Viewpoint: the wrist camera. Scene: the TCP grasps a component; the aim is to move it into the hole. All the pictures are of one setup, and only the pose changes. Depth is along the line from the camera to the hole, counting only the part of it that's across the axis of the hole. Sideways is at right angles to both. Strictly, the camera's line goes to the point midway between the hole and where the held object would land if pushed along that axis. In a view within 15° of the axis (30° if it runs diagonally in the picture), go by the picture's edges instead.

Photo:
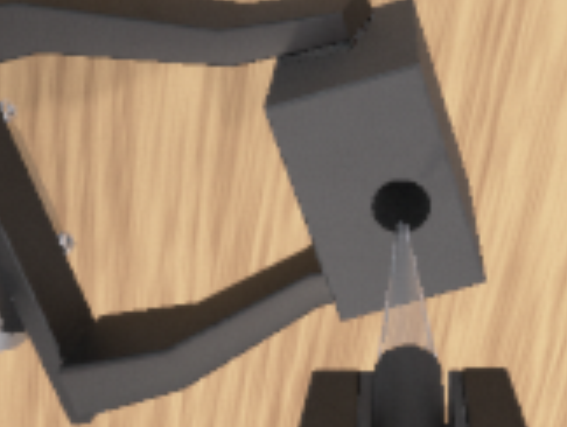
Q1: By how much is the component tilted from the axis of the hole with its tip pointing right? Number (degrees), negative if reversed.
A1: 0

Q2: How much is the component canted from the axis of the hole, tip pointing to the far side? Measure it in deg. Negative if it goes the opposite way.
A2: 0
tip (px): (402, 227)
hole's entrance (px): (401, 206)

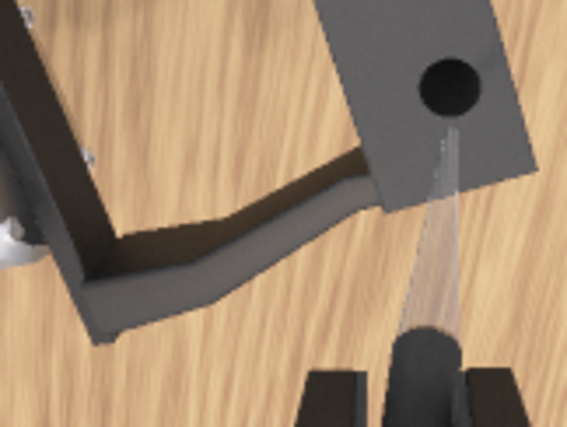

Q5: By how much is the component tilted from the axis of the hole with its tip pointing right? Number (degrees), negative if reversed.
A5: 10

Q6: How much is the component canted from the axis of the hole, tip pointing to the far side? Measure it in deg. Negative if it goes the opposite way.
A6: -17
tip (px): (451, 130)
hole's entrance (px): (450, 88)

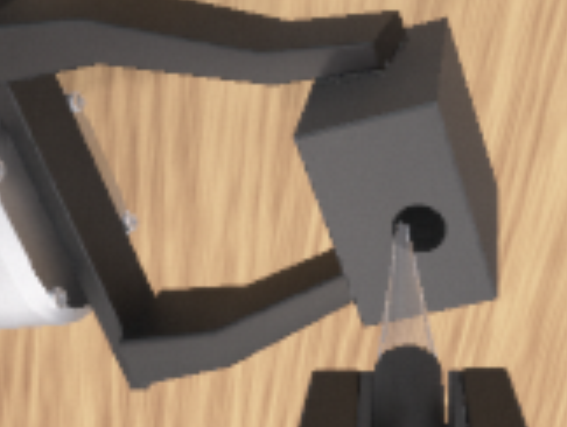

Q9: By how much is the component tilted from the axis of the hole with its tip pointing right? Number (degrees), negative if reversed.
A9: -5

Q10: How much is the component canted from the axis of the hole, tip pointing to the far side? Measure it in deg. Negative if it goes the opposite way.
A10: 5
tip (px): (402, 227)
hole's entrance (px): (419, 229)

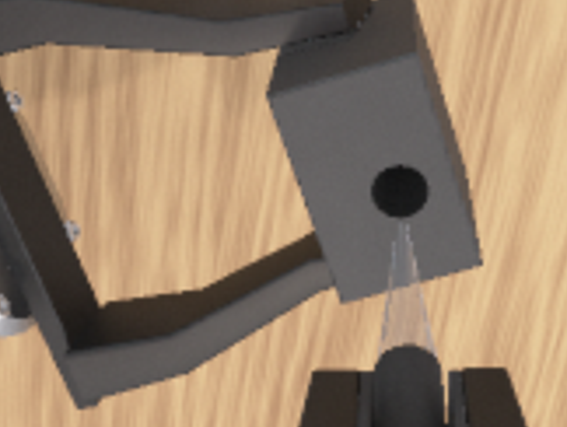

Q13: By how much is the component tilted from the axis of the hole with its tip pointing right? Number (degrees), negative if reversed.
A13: 0

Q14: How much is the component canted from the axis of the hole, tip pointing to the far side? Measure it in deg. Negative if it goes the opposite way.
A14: 0
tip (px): (401, 227)
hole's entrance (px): (399, 191)

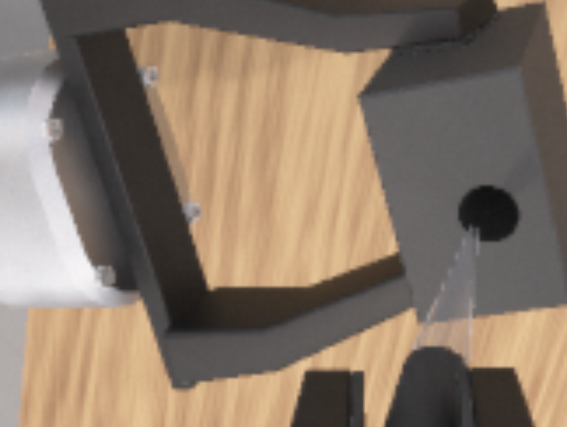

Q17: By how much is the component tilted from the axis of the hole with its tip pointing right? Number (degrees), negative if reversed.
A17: -2
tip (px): (473, 230)
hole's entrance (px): (488, 214)

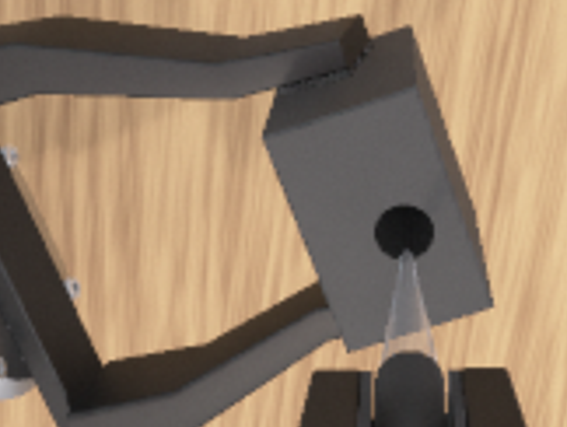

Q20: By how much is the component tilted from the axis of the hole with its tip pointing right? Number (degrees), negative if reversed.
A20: 0

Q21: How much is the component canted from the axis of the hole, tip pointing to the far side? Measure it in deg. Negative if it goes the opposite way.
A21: 2
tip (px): (406, 255)
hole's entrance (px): (404, 232)

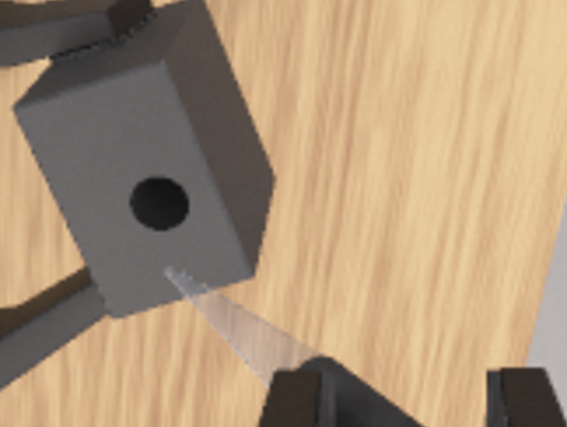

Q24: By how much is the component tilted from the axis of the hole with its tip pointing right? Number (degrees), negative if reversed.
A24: -30

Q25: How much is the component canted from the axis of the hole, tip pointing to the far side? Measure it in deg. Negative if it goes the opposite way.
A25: 17
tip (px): (169, 270)
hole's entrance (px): (159, 203)

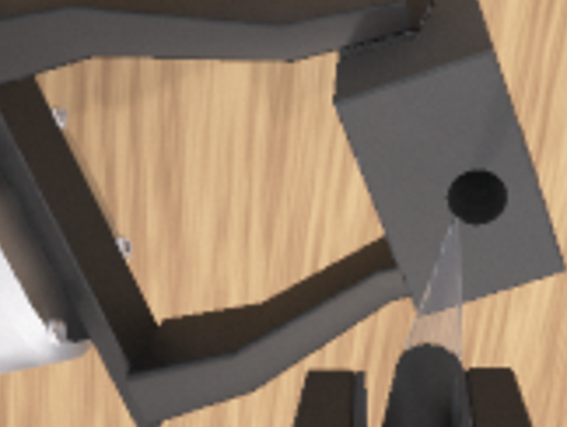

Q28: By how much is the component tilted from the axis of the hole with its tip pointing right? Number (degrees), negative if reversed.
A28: 8
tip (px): (457, 221)
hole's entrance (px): (477, 197)
